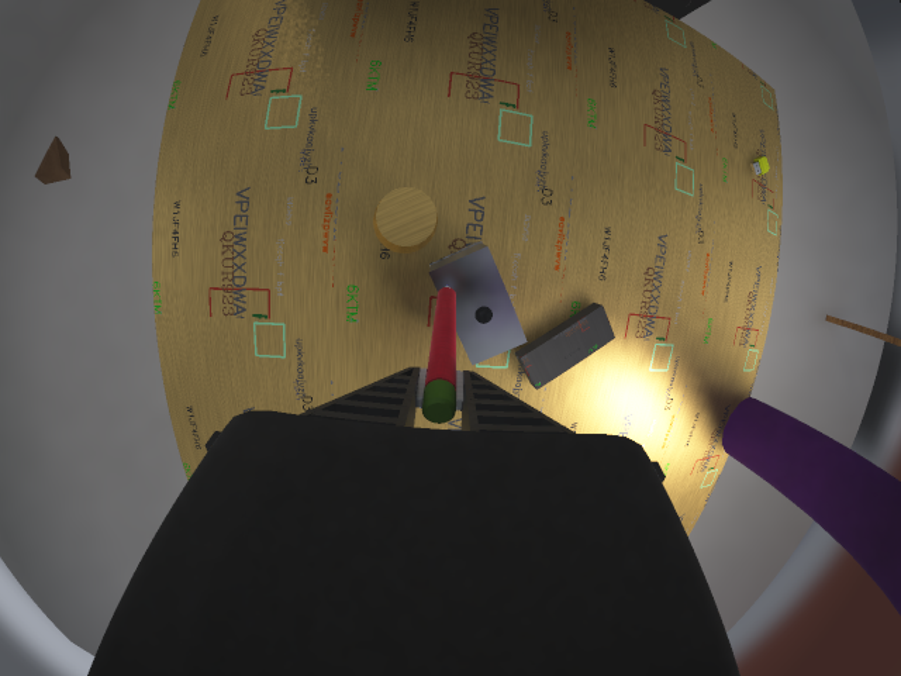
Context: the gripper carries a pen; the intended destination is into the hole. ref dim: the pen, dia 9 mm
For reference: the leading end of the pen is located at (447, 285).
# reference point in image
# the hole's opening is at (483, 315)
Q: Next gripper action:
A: Tilt the pen's back end 9° up in the image, pivoting on its leading end. Shift the pen 19.7 mm right and 16.4 mm down in the image. Then slide it straight in.
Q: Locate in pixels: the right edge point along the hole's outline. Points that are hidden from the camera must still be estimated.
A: (492, 315)
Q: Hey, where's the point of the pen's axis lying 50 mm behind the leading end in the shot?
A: (444, 326)
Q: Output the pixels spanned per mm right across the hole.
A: 1.8
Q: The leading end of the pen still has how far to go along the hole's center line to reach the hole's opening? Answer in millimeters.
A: Can't tell exactly from this far: roughly 0 to 9 mm. A closer look would help.
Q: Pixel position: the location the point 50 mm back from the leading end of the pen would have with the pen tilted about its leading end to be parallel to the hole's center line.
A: (448, 307)
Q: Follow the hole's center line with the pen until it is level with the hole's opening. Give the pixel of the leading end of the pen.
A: (447, 285)
